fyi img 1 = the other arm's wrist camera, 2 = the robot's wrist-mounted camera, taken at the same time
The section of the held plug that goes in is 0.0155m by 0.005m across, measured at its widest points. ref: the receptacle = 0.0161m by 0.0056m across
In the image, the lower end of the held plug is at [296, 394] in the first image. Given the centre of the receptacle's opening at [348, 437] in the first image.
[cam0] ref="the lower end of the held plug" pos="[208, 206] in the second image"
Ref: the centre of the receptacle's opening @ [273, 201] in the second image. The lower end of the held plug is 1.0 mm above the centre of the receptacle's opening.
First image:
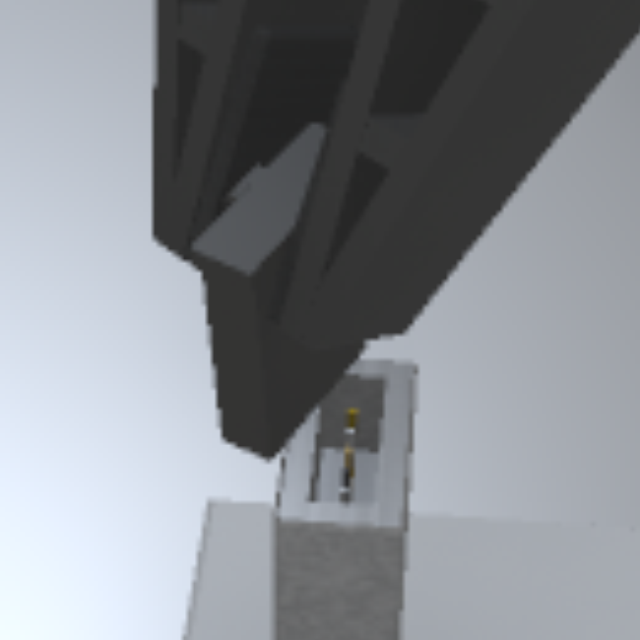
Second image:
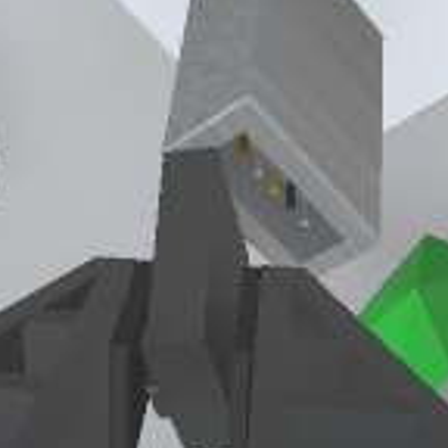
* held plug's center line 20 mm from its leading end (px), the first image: [284, 224]
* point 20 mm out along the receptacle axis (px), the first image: [354, 251]
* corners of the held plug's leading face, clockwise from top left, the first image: [320, 328], [367, 349], [270, 464], [221, 441]
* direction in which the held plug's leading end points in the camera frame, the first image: [0.01, 0.62, 0.78]
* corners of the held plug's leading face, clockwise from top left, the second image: [163, 150], [216, 143], [249, 256], [201, 262]
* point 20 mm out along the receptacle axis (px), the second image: [259, 351]
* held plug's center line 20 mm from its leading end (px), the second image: [197, 373]
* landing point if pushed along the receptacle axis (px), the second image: [209, 199]
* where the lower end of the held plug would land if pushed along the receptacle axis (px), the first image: [296, 403]
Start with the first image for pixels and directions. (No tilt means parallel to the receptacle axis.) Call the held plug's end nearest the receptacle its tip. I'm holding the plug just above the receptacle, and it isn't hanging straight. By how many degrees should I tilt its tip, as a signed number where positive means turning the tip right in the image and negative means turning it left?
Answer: -3°
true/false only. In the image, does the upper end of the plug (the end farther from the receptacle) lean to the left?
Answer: true
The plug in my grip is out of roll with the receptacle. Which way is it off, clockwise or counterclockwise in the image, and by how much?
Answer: Clockwise, by 28°.
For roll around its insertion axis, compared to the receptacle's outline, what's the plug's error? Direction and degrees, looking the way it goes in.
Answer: Clockwise 28°
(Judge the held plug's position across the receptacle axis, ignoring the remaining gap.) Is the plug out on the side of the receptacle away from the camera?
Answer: Yes
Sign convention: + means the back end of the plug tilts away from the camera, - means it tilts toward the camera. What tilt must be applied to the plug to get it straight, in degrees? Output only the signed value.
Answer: +6
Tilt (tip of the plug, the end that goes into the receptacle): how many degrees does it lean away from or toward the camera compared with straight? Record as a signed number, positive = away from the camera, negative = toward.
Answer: 6°
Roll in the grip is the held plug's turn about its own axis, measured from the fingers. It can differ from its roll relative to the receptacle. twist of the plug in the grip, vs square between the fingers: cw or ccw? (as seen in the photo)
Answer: ccw
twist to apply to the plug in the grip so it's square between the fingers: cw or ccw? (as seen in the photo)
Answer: cw
